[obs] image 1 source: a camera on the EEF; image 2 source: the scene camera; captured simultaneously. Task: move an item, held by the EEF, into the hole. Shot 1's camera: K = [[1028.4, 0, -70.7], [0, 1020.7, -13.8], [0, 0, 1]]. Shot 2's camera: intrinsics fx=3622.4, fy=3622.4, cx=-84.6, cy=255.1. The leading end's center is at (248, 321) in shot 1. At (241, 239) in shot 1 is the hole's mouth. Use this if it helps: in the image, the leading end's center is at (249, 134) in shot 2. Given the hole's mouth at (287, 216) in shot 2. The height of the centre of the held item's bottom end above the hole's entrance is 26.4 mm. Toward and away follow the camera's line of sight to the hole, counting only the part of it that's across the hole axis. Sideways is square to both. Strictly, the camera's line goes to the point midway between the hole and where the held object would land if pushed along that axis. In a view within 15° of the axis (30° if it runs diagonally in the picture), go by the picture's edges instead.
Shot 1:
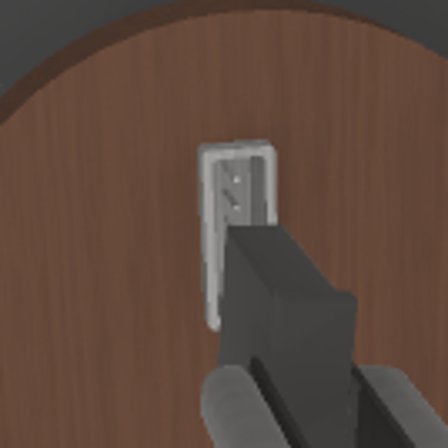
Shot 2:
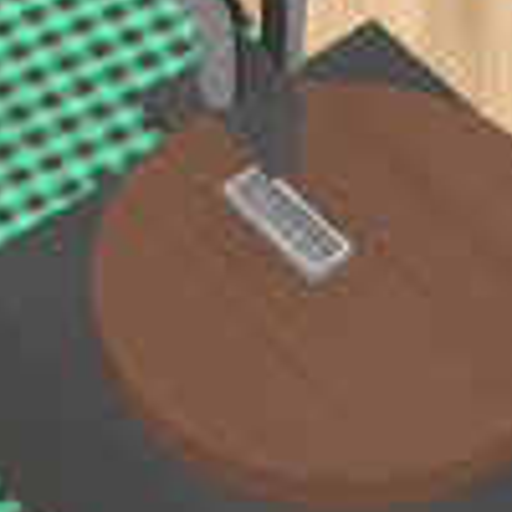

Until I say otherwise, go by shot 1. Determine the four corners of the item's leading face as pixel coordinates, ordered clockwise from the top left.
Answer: (225, 223), (284, 223), (270, 414), (213, 414)
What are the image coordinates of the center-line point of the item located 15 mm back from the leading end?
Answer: (295, 398)
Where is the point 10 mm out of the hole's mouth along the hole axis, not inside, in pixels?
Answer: (264, 274)
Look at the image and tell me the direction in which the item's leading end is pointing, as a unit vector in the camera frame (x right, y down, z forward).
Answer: [-0.01, -0.20, 0.98]
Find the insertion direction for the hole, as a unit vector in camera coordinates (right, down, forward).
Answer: [0.00, -0.21, 0.98]
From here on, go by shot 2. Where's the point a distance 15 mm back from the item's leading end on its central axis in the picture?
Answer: (250, 80)
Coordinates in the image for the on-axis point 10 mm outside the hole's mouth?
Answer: (288, 183)
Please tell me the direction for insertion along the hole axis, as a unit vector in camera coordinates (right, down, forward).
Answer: [0.06, 0.62, 0.78]
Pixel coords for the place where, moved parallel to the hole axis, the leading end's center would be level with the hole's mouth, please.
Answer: (247, 223)
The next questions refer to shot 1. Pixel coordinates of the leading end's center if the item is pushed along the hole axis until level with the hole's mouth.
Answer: (190, 221)
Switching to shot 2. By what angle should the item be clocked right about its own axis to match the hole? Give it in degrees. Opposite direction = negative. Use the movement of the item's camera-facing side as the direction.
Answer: +5.4
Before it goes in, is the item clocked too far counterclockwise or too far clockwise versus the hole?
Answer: clockwise
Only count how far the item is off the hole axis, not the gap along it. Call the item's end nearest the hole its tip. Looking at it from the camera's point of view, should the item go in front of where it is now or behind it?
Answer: behind
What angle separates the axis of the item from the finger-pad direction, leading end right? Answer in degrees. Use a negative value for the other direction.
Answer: -0.8
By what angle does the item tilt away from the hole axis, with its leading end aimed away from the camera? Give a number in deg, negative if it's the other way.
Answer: -1.0
